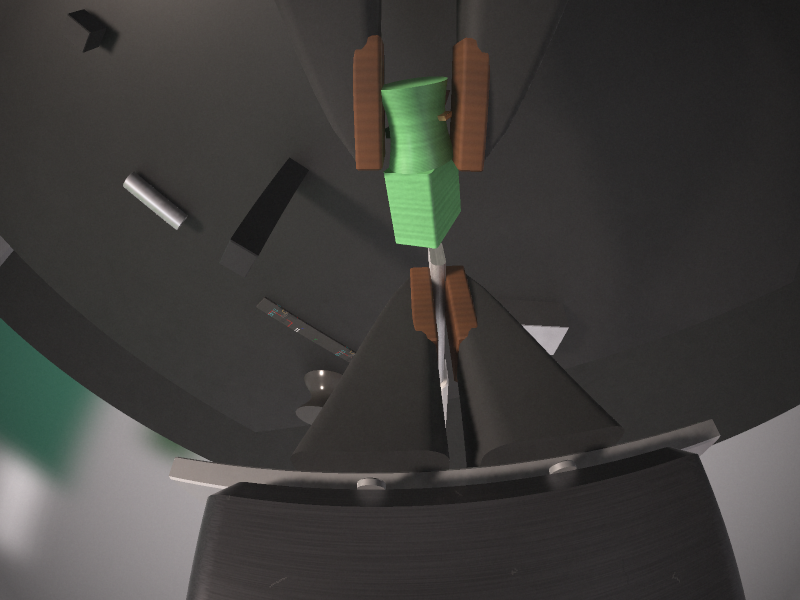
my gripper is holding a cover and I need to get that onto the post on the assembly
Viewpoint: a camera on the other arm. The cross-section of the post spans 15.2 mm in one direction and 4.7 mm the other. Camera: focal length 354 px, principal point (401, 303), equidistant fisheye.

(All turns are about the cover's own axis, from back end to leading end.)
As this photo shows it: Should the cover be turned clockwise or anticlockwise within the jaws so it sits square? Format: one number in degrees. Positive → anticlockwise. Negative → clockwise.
24.7
